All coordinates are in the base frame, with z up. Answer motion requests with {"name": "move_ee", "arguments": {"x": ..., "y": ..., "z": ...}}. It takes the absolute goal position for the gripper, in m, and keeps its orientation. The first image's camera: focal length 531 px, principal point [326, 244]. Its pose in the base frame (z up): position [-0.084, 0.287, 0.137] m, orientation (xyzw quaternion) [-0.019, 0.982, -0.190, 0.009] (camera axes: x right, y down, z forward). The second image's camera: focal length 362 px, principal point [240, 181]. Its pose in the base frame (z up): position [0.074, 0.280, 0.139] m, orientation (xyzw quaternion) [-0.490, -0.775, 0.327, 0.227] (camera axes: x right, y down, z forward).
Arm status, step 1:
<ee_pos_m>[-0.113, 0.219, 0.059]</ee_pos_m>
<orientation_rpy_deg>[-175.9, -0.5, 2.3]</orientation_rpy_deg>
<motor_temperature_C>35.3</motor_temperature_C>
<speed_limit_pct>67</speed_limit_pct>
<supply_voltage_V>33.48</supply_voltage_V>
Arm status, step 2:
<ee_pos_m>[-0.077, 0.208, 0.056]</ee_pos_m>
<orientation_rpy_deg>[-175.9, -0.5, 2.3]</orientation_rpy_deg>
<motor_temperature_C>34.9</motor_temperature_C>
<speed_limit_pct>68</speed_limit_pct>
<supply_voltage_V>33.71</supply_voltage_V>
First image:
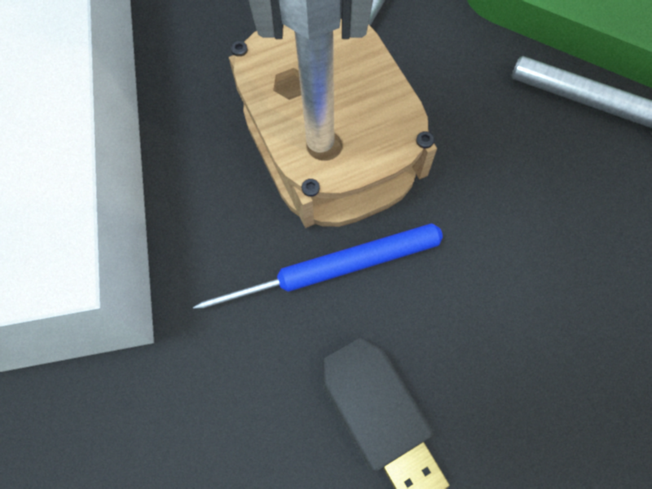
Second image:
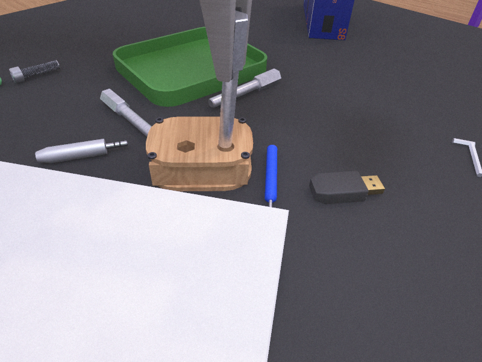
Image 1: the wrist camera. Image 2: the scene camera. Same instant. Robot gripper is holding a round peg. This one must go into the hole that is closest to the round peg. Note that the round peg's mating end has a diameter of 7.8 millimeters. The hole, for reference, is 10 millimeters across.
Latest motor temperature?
34.9 C
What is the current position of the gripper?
[-0.077, 0.208, 0.056]
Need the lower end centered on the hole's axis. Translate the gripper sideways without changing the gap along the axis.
{"name": "move_ee", "arguments": {"x": -0.078, "y": 0.208, "z": 0.056}}
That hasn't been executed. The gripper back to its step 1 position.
{"name": "move_ee", "arguments": {"x": -0.113, "y": 0.219, "z": 0.059}}
